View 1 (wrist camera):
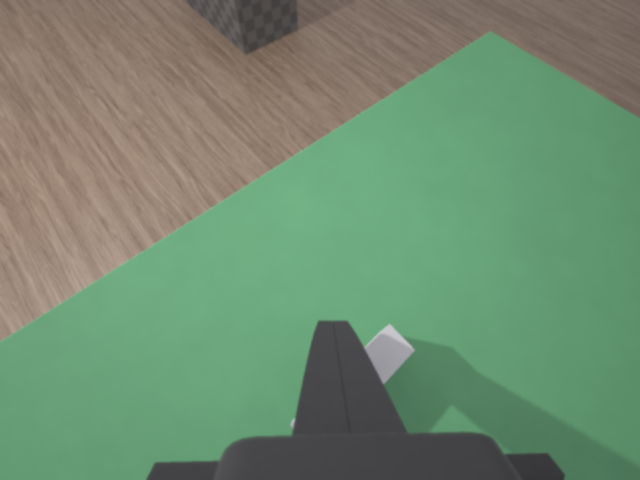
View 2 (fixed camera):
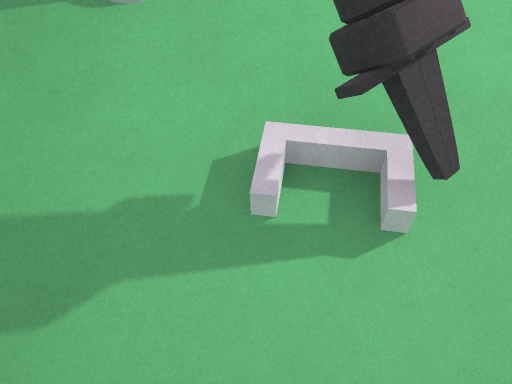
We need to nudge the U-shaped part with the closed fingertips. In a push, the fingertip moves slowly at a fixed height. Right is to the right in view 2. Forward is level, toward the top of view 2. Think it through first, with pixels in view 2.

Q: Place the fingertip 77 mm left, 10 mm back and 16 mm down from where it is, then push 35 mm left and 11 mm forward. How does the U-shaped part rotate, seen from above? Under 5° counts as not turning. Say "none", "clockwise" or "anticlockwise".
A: Center of mass: (333, 164)
Path: (314, 206) to (257, 192)
Looking along the push, its line passes 39 mm left of the center of mass.
Pushing on the left turns it clockwise.
Answer: clockwise
